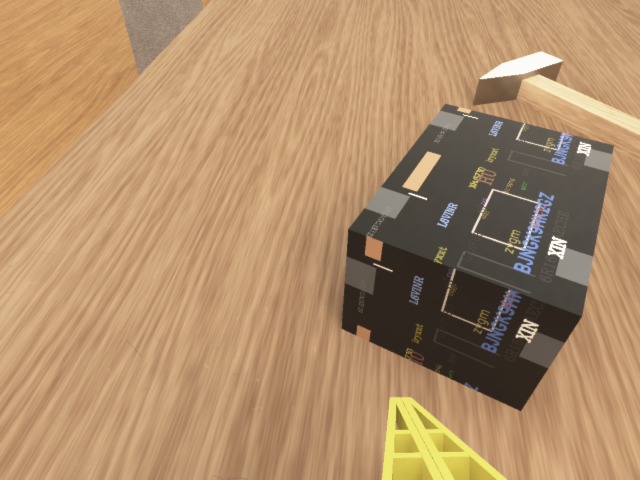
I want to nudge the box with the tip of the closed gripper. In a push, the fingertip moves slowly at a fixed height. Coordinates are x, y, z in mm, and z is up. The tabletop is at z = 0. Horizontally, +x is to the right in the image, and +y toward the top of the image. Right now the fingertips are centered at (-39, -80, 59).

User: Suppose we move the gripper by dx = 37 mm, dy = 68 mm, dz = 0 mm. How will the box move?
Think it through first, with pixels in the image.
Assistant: The push goes from (400, 406) to (466, 255).
In the image, it goes mostly up.
The center of mass is at (478, 236). Projected to the push's height, it's at (489, 201).
The push's line passes through the center of mass.
Pushing up, through the center of mass, slides it with almost no turn.
Answer: It slides along with almost no turn.

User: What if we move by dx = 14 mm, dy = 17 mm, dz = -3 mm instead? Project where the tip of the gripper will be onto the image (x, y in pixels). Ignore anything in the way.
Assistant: (432, 364)
